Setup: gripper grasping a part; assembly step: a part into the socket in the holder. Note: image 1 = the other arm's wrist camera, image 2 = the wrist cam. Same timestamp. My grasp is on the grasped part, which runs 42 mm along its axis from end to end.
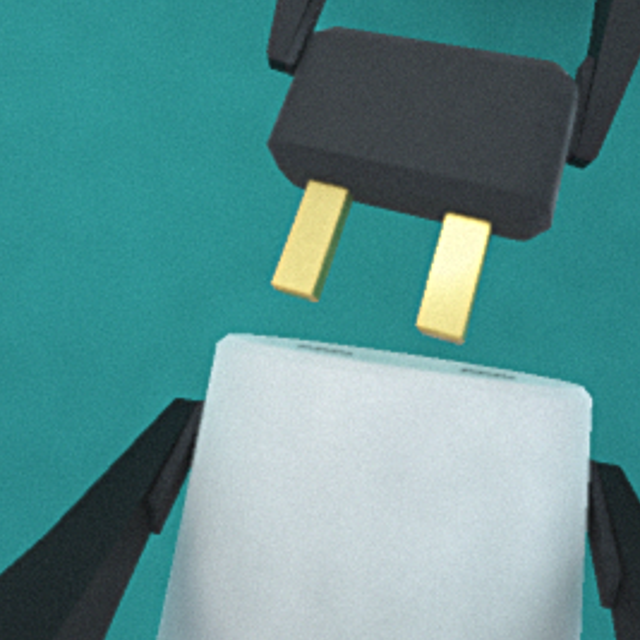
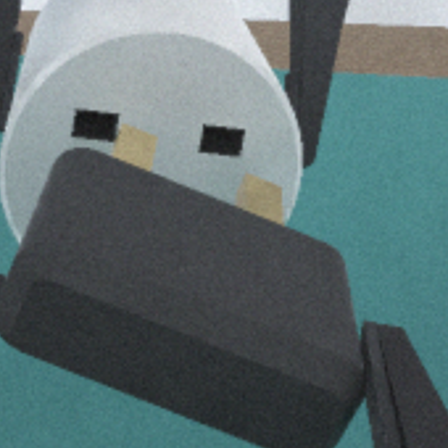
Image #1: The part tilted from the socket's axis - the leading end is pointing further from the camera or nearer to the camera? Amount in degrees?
7° nearer
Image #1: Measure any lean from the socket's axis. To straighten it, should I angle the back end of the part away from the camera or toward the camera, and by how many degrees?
Toward the camera, 7 degrees
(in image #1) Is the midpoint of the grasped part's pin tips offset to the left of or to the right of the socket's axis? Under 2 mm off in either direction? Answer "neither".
Left
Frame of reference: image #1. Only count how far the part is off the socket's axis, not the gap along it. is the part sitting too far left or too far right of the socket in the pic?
too far left
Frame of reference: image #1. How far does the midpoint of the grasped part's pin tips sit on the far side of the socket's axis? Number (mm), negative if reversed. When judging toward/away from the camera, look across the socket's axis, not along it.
2.1
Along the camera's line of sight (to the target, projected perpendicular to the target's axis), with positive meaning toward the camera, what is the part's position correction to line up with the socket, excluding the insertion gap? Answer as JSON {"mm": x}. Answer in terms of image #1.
{"mm": 2.1}
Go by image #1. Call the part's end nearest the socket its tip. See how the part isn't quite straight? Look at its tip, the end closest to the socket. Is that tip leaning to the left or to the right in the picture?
Left
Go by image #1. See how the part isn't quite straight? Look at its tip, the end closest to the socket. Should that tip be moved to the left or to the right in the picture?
Right
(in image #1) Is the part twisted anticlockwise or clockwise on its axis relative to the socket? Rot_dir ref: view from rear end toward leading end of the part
Clockwise
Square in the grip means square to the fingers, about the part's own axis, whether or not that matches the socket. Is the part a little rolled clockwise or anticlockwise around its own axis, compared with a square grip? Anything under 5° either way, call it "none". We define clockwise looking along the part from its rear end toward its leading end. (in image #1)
Clockwise
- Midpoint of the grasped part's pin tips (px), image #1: [364, 315]
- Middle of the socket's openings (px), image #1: [405, 361]
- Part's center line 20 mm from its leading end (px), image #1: [405, 184]
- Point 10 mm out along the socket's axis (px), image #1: [414, 285]
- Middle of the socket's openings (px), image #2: [159, 133]
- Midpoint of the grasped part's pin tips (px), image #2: [197, 162]
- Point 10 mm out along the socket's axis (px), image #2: [163, 161]
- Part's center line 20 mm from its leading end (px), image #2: [189, 243]
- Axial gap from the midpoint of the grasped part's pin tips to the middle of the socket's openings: 5.1 mm
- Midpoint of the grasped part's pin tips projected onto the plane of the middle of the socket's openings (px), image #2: [194, 148]
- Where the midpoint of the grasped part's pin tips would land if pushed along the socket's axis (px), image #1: [359, 354]
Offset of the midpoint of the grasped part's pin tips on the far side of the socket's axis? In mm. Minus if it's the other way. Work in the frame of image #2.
4.1
